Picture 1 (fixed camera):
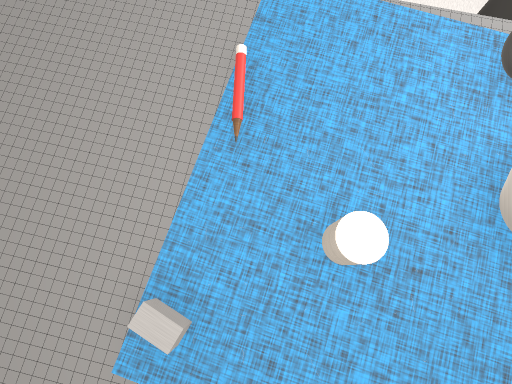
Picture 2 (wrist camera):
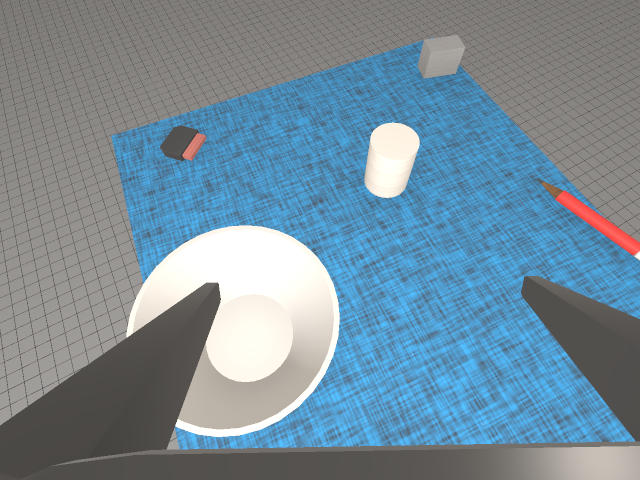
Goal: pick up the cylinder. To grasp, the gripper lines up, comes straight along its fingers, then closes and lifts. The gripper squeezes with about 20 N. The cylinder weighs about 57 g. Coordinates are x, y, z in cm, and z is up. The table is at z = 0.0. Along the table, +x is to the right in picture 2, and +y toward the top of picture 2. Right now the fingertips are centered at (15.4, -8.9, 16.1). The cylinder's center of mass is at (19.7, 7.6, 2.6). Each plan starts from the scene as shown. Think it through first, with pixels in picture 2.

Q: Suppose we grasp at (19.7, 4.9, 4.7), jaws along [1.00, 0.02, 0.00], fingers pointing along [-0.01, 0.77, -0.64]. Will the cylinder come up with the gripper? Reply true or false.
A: Open fingertips: (335, 173) and (460, 170)
Their height above the table: 4.7 cm
Way in: clear.
Between the pads: nothing. They close 0.7 cm short of it.
Answer: false

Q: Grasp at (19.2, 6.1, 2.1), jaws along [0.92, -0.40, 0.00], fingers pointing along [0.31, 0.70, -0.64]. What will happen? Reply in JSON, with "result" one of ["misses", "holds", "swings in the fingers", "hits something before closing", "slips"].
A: Open fingertips: (332, 162) and (441, 197)
Their height above the table: 2.1 cm
Way in: clear.
The fingers overlap it by 0.8 cm from their tips.
They meet a corner or a slope.
That's too steep for friction to hold.
Answer: {"result": "slips"}

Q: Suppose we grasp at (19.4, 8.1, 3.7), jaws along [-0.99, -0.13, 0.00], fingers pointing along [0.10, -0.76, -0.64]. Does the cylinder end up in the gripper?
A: Open fingertips: (330, 154) and (444, 141)
Their height above the table: 3.7 cm
Way in: clear.
The fingers overlap it by 2.0 cm from their tips.
Width at the pads: 3.8 cm
Once gripped, the pads press on it about 15° from head-on.
Weight: about 57 g
Center of mass: (389, 161)
The pads can hold that.
Answer: Yes
